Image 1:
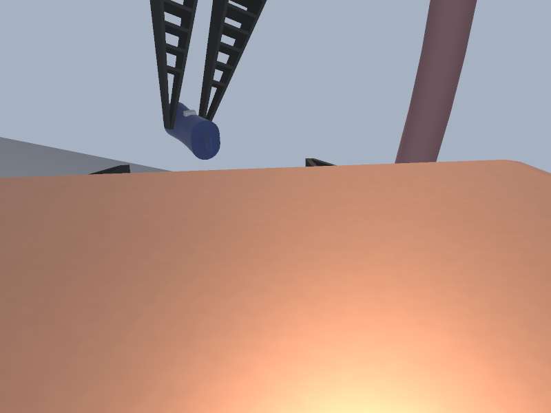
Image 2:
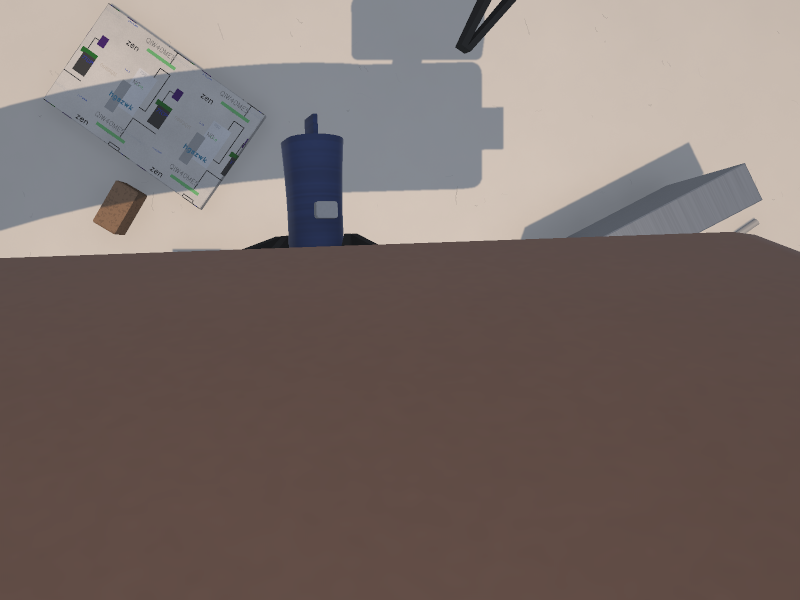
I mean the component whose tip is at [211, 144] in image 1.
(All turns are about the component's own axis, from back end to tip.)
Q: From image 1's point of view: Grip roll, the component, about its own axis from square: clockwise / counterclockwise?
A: counterclockwise
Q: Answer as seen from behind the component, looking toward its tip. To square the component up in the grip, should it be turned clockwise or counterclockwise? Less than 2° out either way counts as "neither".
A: counterclockwise
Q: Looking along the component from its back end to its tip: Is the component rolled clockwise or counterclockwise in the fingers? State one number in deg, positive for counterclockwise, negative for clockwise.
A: -22.9
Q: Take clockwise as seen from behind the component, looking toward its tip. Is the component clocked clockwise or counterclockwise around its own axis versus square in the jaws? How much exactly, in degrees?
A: clockwise, 22.9°
